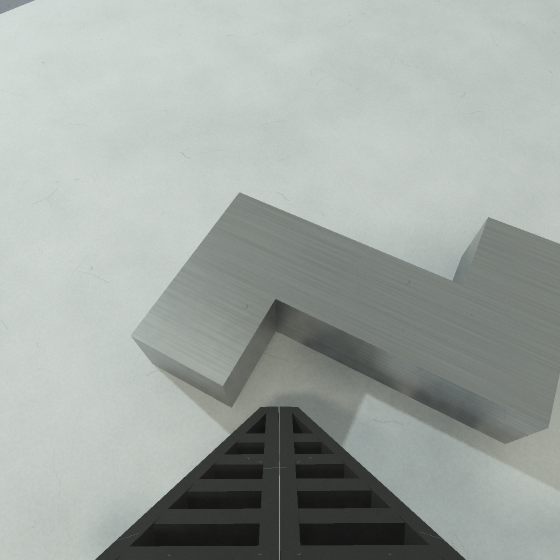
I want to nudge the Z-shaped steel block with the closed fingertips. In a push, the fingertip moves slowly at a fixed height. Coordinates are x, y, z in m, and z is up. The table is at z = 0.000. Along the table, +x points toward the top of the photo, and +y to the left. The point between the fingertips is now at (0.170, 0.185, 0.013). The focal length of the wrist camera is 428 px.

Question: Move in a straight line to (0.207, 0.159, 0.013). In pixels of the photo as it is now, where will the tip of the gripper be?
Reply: (367, 299)

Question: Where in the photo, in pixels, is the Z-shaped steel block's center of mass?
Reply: (363, 309)

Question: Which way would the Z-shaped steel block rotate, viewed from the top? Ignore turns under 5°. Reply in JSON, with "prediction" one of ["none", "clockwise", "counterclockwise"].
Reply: {"prediction": "none"}

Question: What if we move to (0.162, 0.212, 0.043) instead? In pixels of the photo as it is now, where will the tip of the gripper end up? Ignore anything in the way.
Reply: (141, 437)

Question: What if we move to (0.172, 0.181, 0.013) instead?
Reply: (295, 419)
